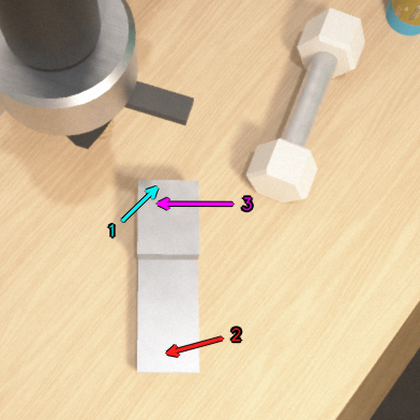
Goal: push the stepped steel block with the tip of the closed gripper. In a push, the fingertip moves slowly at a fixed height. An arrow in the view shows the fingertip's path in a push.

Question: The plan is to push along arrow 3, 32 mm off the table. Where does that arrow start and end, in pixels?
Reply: From (232, 204) to (159, 203)

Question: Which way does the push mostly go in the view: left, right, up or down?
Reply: left

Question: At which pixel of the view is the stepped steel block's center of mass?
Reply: (168, 261)

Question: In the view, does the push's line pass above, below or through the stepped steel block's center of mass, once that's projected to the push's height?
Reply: Above it

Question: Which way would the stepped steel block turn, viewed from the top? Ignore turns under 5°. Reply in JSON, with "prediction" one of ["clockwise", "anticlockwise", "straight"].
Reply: {"prediction": "anticlockwise"}
